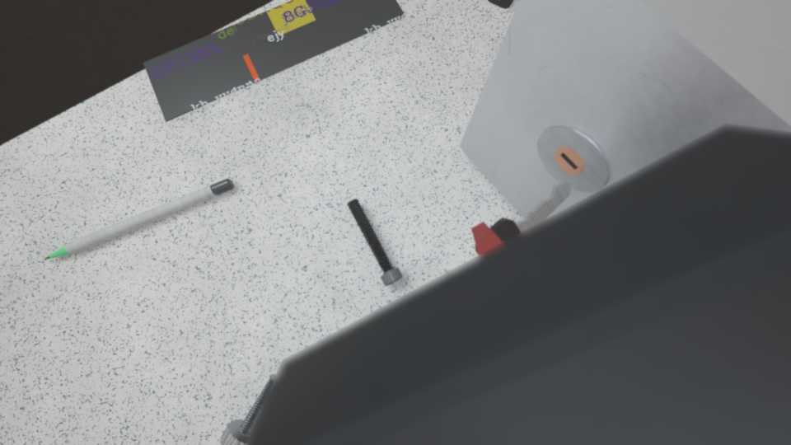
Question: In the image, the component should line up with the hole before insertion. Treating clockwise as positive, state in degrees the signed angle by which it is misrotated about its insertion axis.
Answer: +30.2°

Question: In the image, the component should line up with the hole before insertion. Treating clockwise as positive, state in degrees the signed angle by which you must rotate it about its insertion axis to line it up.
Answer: -30.2°

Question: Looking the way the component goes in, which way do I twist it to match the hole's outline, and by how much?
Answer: Counterclockwise, 30.2°

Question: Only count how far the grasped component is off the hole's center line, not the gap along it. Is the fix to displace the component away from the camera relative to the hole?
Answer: No

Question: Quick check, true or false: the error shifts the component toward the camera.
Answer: False

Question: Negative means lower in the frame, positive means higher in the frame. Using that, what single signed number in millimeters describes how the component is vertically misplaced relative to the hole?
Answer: -7 mm

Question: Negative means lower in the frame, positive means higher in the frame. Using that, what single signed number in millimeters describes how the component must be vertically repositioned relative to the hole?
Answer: +7 mm

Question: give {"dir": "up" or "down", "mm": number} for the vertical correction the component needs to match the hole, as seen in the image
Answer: {"dir": "up", "mm": 7}

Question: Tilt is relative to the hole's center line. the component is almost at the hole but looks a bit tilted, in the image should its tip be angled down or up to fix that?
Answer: its tip should be angled down.
